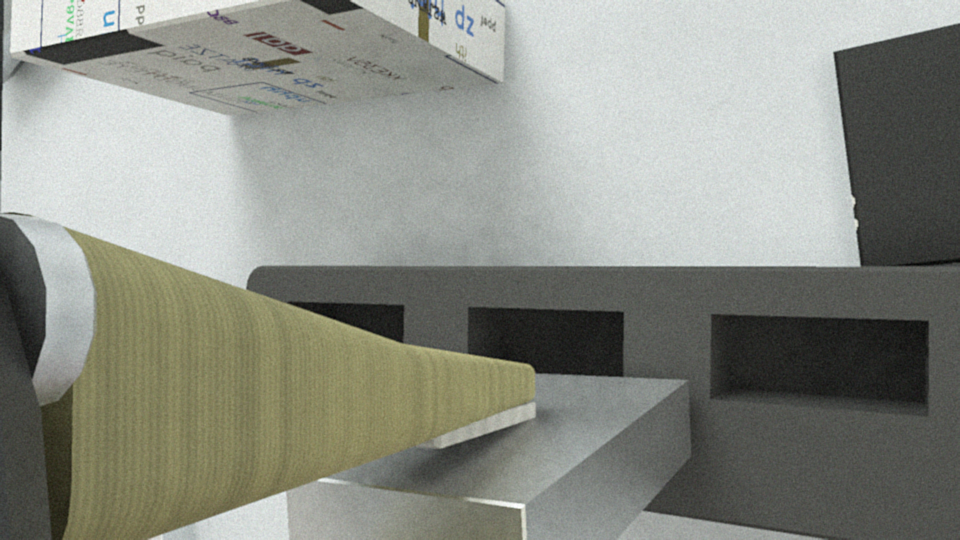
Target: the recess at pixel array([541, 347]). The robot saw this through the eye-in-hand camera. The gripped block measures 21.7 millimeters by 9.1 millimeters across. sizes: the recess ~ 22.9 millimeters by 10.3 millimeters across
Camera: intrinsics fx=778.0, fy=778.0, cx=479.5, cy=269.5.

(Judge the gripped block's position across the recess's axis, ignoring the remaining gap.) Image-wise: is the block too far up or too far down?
Too far down

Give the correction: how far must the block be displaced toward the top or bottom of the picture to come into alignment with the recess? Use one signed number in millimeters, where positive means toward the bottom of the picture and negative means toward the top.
-10.0 mm

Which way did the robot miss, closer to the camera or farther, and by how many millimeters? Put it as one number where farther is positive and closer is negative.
-7.0 mm

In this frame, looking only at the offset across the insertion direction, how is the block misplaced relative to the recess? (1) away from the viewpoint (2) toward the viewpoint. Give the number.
2

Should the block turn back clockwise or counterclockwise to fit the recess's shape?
clockwise

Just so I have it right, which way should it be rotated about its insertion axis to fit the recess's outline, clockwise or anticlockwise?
Clockwise

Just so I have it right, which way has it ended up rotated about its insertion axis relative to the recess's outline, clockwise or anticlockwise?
Anticlockwise

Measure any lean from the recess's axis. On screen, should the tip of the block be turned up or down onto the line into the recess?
down

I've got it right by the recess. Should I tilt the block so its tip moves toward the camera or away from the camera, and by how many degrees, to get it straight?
Tip away from the camera, 1.7°
